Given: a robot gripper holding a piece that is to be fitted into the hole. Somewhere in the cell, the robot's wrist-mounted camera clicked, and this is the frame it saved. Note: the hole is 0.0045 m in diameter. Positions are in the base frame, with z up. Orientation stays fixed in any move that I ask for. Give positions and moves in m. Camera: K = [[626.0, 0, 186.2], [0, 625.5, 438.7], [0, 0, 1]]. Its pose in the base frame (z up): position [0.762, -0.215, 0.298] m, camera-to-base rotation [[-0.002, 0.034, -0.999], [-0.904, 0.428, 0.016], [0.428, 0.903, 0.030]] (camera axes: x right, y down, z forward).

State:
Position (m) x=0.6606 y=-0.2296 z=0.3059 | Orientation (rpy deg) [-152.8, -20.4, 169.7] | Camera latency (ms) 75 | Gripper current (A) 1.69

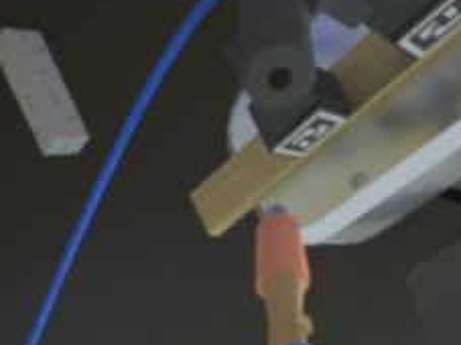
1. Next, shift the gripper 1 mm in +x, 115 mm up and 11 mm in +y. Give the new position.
x=0.6616 y=-0.2186 z=0.4209
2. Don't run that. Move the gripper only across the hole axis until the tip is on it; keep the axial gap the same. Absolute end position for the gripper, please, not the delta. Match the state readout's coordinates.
x=0.6746 y=-0.2323 z=0.2993
